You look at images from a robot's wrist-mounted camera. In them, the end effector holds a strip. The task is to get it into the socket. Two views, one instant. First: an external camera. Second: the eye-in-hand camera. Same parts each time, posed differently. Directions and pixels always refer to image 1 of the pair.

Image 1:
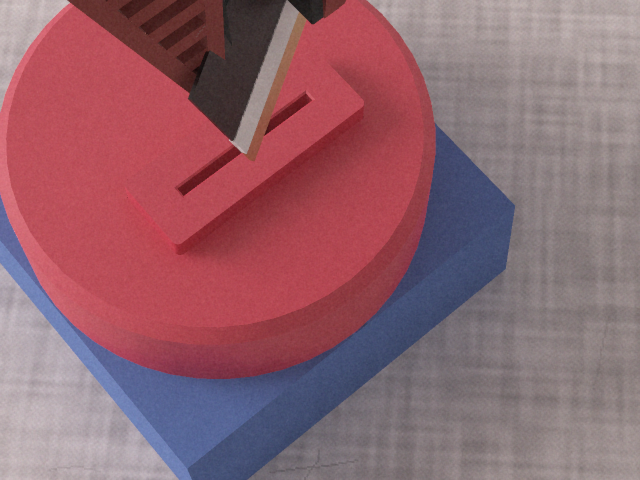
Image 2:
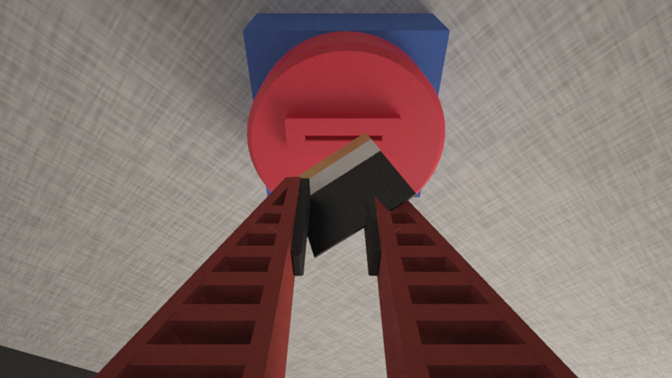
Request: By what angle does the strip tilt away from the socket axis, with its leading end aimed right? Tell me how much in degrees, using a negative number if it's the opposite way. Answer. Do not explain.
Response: 14

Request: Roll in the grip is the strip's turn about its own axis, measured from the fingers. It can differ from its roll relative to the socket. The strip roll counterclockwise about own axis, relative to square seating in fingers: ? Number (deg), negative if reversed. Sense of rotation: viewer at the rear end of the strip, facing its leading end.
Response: 29

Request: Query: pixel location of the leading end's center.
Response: [281, 79]

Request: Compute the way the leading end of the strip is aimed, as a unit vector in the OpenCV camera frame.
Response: [0.22, 0.21, 0.95]

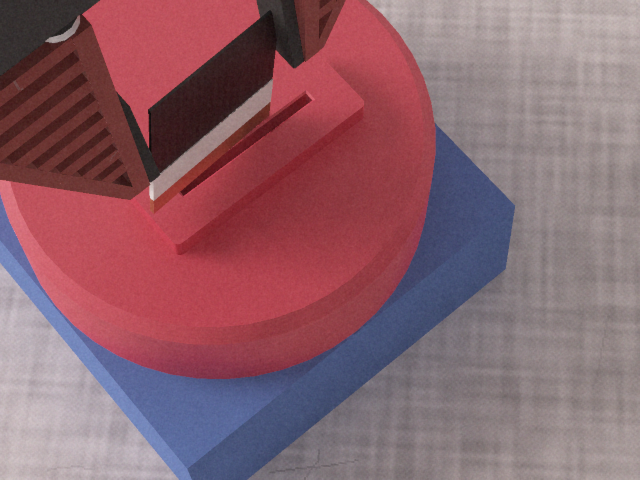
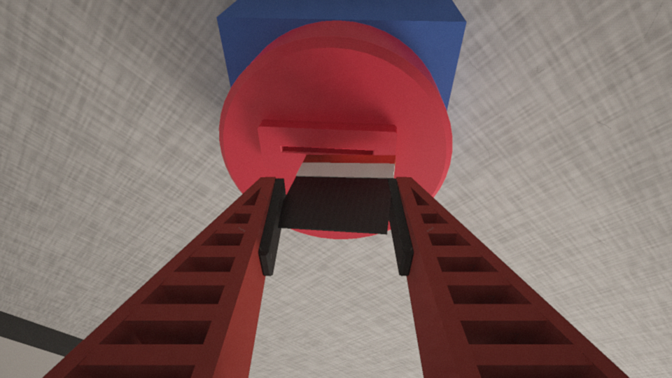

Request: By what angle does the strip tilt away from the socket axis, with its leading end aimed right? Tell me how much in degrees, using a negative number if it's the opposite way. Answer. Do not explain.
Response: -6

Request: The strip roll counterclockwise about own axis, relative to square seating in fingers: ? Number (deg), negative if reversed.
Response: 7

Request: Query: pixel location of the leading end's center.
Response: [210, 162]

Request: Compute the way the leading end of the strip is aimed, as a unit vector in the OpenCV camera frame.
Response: [-0.09, 0.44, 0.89]

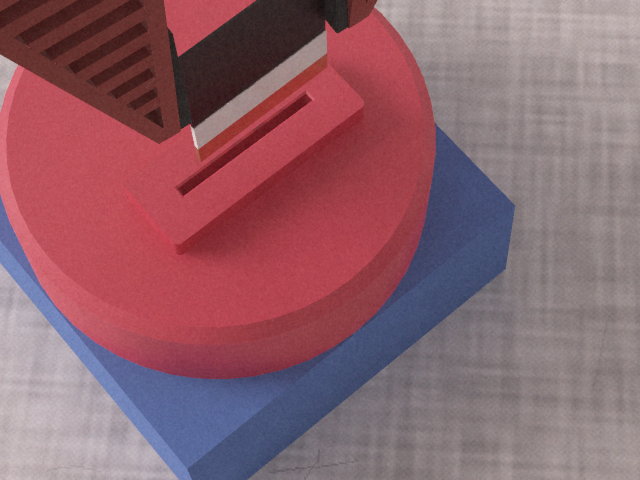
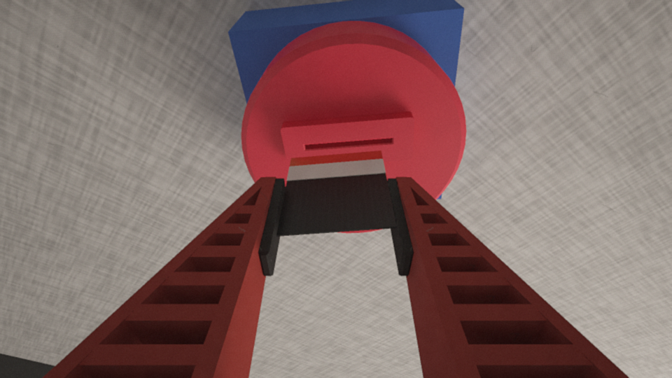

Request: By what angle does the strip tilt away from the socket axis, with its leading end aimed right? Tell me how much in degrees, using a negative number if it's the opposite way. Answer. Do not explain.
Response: 1

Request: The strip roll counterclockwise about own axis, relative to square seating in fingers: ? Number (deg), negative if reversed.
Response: 6

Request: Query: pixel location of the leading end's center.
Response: [263, 112]

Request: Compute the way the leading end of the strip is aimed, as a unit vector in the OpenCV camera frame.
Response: [0.03, 0.40, 0.91]

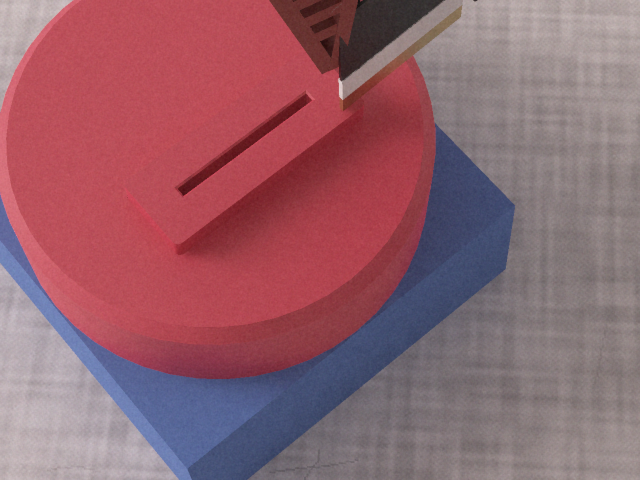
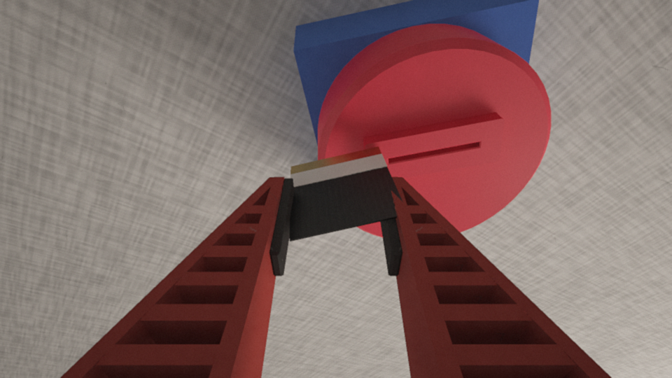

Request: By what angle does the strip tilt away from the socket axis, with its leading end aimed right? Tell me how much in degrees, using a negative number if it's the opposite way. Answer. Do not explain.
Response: 2

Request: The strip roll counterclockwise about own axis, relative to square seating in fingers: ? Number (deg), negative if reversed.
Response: 11

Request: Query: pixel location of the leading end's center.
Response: [400, 62]

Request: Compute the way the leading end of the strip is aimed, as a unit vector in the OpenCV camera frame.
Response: [0.03, 0.33, 0.94]

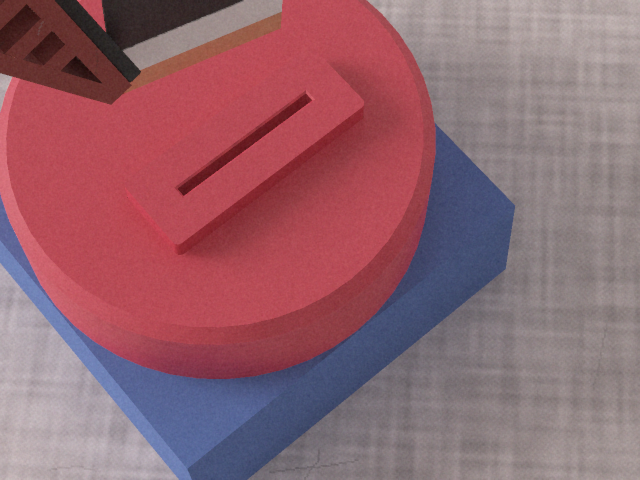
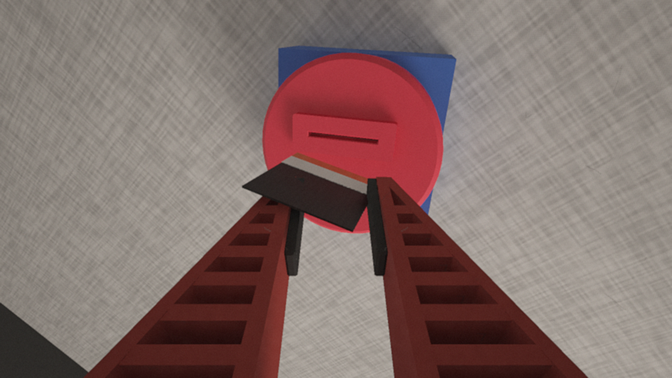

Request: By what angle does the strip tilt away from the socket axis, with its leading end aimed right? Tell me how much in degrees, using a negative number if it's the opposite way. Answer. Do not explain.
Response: -3

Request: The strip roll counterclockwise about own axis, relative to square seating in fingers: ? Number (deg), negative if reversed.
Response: -16

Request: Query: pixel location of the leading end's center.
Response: [198, 59]

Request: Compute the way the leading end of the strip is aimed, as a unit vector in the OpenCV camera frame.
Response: [-0.06, 0.41, 0.91]

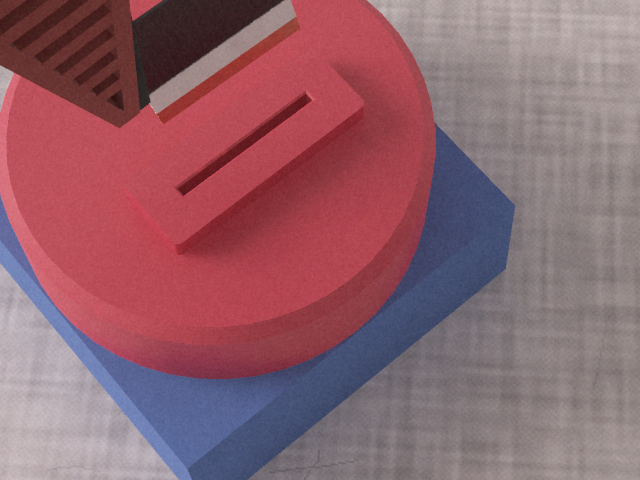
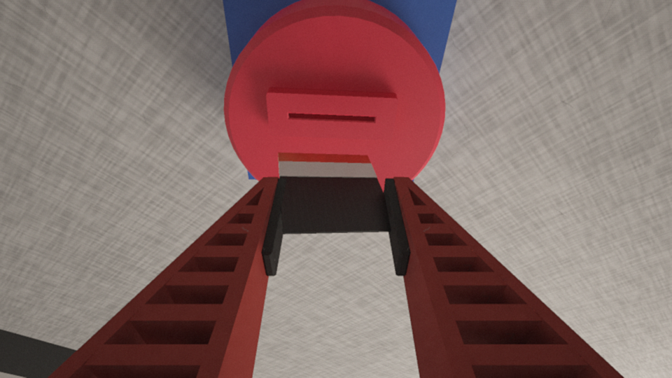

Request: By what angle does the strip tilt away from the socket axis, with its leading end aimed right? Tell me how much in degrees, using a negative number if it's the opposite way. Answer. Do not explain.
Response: 8

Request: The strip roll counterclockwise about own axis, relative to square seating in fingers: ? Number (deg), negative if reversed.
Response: -8

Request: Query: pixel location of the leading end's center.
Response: [230, 74]

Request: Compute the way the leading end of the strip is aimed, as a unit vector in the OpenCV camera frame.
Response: [0.13, 0.29, 0.95]
